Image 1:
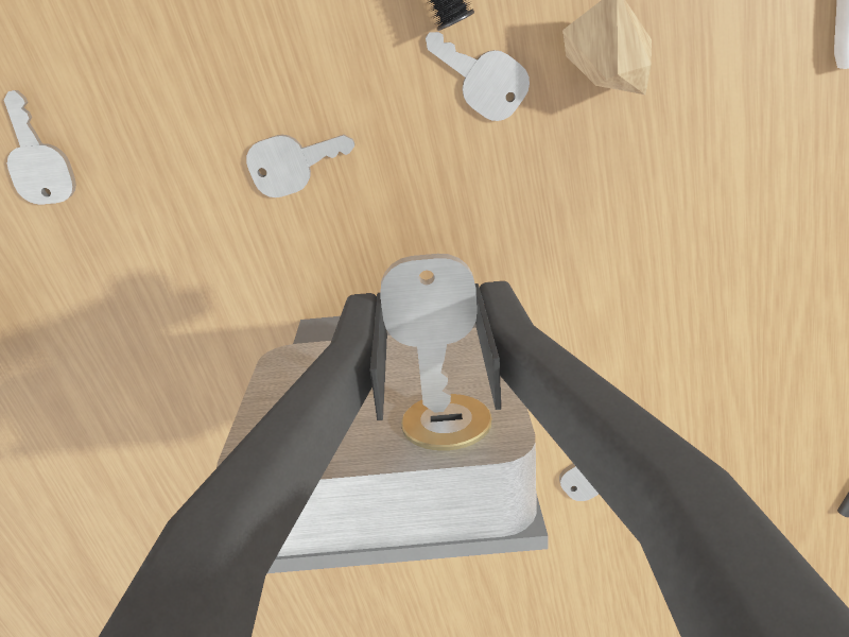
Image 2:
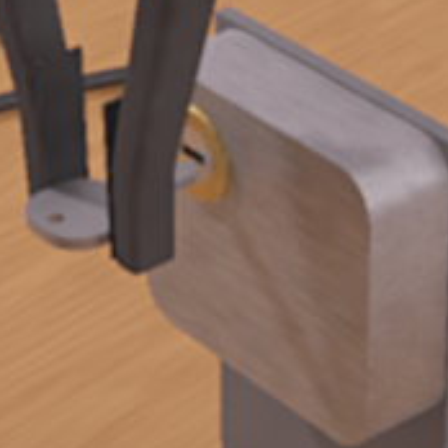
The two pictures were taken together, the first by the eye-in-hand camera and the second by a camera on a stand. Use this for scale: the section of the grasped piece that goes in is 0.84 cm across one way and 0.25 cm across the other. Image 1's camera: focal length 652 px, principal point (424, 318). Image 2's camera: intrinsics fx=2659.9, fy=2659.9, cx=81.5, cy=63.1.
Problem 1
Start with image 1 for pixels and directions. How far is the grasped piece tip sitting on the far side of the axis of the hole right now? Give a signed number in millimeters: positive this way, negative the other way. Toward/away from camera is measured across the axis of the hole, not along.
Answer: +2.4
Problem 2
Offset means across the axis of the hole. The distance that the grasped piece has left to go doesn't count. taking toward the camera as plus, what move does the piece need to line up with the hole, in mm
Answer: +2.4 mm
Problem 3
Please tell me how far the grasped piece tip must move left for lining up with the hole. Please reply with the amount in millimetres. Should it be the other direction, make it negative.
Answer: -1.9
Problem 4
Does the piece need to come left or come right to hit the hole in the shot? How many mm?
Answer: Right, 1.9 mm
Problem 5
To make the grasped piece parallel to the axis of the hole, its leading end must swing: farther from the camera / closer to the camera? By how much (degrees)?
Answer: 0°
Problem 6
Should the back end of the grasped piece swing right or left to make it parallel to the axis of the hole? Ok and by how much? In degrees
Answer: 0°
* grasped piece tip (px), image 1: (438, 409)
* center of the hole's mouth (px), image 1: (446, 417)
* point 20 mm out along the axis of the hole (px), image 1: (440, 355)
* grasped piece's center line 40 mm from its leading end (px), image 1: (426, 279)
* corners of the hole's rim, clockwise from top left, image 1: (430, 416), (461, 413), (462, 419), (430, 422)
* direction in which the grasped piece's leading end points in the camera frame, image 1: [0.09, 0.90, 0.44]
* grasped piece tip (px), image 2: (194, 168)
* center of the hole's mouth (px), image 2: (193, 154)
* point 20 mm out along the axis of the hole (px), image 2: (127, 181)
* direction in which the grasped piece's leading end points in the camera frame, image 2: [0.81, -0.30, 0.51]
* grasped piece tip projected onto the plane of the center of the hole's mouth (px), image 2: (198, 166)
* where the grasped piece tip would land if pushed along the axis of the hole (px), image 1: (439, 413)
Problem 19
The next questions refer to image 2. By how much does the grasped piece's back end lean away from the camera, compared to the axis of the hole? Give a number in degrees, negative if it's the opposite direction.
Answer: 0
